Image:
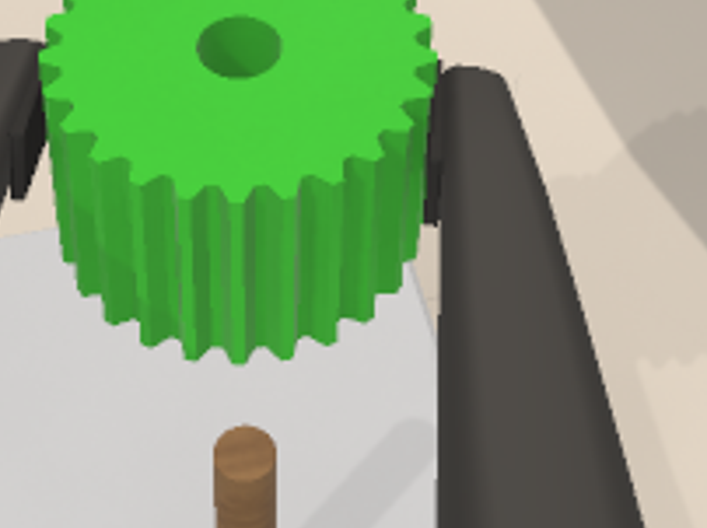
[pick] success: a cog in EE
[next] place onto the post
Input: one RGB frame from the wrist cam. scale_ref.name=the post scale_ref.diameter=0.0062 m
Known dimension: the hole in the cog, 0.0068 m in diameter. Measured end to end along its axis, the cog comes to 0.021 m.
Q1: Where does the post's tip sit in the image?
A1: [244, 453]
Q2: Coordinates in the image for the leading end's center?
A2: [241, 211]
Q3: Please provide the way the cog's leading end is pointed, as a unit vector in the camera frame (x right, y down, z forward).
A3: [-0.05, 0.72, 0.69]
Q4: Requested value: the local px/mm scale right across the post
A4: 10.3
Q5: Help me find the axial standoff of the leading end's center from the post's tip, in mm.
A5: 34.2
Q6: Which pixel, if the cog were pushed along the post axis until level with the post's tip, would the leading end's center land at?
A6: [243, 429]
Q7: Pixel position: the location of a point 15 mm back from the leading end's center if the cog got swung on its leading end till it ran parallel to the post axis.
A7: [239, 96]
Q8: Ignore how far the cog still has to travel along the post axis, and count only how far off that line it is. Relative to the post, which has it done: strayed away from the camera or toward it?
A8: away
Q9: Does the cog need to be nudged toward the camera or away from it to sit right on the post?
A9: Toward it
